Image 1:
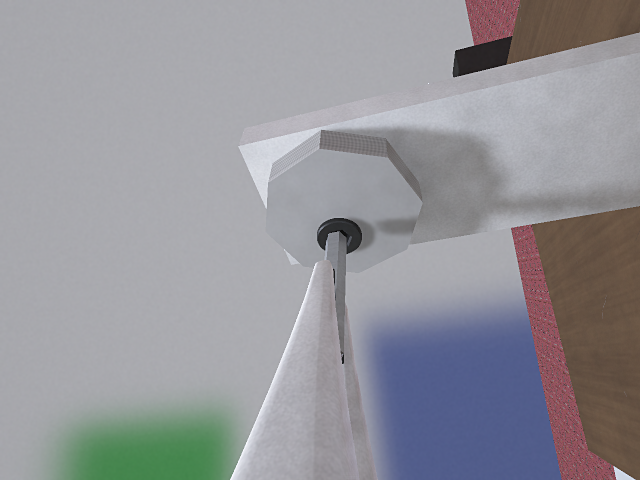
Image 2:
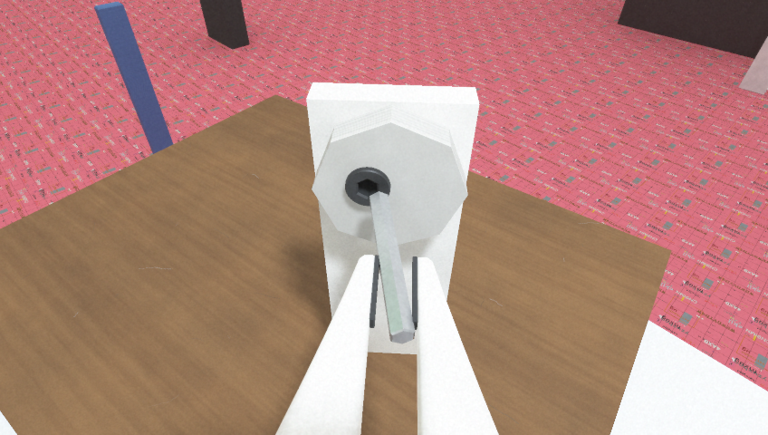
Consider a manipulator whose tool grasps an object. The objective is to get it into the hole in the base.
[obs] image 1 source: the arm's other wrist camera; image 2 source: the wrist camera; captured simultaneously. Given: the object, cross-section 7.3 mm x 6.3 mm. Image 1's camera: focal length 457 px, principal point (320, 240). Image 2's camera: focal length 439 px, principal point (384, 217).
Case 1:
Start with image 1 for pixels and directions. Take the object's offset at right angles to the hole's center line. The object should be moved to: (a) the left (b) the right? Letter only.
b
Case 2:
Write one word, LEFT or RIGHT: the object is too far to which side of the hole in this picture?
LEFT
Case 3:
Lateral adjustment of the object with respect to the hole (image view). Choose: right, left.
Right
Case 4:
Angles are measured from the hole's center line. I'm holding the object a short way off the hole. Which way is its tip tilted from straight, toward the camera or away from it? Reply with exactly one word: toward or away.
away
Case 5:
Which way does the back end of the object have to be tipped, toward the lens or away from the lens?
Away from the lens
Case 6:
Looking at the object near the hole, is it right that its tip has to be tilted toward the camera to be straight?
Yes
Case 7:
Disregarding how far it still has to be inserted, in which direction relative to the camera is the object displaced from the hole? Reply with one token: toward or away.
toward
